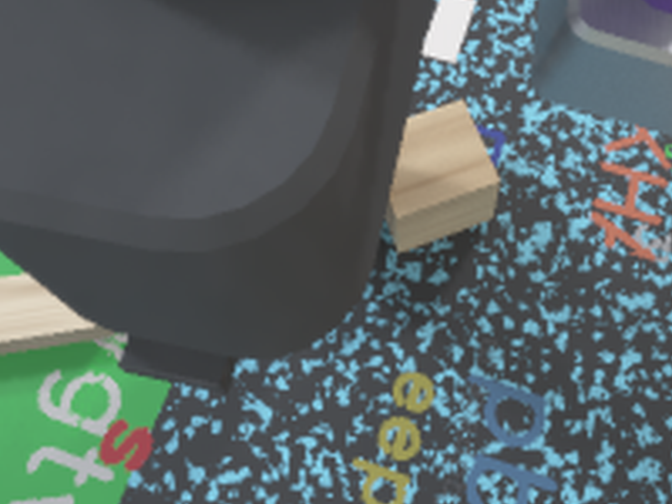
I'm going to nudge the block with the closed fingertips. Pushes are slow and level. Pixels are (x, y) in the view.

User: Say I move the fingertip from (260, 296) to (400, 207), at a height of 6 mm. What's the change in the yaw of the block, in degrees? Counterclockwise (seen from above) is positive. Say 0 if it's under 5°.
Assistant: 0

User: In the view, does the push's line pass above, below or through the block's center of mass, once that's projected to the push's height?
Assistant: Through it

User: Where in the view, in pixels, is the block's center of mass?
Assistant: (430, 177)

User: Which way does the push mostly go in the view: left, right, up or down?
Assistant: right
